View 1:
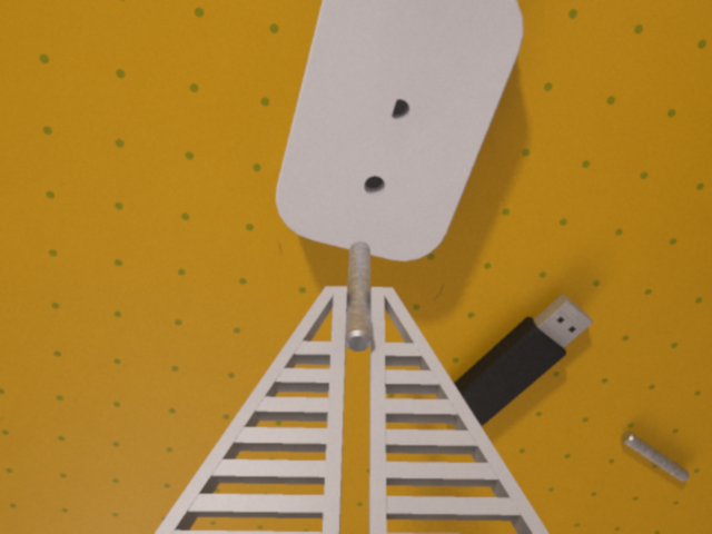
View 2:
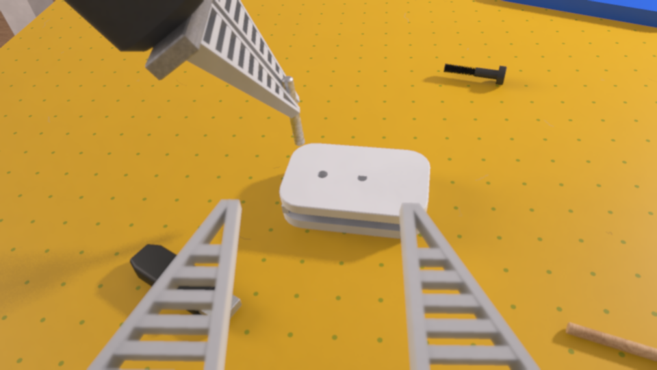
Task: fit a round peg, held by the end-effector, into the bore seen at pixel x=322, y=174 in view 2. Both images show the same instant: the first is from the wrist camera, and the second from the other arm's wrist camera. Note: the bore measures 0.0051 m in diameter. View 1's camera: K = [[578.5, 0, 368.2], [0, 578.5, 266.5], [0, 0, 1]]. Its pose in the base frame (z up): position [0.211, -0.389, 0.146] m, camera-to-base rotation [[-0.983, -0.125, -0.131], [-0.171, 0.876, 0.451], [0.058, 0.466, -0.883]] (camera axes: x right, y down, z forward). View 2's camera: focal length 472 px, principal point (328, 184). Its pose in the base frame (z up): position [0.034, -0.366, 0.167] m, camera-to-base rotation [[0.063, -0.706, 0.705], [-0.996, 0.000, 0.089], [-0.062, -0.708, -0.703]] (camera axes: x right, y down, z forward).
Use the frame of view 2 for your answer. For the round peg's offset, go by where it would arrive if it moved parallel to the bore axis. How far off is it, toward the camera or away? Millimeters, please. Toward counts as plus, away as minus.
-4.3 mm
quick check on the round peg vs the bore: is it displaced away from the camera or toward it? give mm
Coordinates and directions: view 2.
away from the camera, 4.3 mm
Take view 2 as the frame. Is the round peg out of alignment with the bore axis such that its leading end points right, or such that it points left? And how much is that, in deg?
right, 2.9°
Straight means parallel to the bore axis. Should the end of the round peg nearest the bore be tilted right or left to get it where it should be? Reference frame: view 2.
left
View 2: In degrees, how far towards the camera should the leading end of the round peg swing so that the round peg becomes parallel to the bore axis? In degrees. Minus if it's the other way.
-3.1
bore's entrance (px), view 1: (374, 186)
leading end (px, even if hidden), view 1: (359, 249)
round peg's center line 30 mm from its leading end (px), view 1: (358, 331)
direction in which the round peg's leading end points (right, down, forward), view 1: [0.00, -0.51, 0.86]
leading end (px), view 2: (299, 143)
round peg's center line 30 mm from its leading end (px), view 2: (288, 85)
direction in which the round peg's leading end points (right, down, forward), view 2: [0.12, 0.74, 0.66]
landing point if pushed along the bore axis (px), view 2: (303, 170)
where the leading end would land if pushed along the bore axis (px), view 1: (356, 219)
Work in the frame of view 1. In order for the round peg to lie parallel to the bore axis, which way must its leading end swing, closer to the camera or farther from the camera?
farther
